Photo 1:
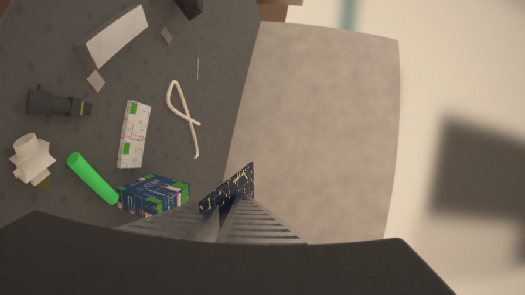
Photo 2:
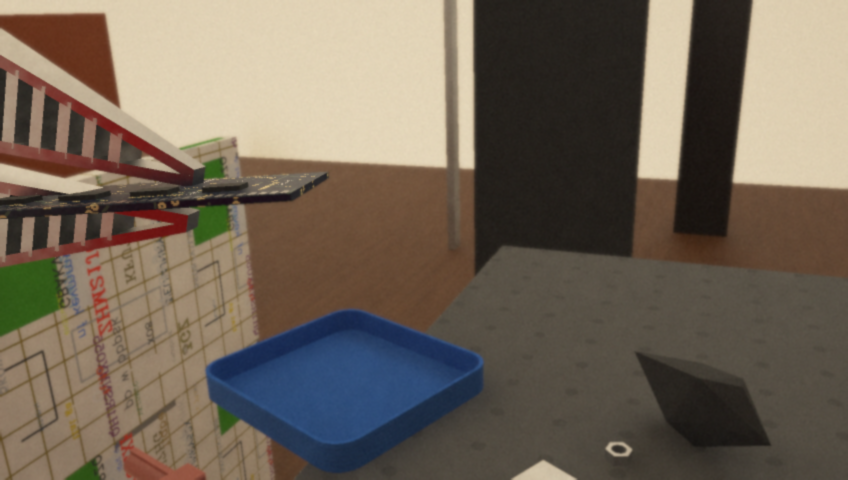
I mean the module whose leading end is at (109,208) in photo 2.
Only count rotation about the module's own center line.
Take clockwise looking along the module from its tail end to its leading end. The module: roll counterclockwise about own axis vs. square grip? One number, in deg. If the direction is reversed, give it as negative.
-15

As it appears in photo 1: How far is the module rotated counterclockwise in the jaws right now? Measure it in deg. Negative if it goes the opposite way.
-15

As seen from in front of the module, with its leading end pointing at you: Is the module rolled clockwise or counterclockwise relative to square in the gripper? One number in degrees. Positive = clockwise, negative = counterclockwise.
-15
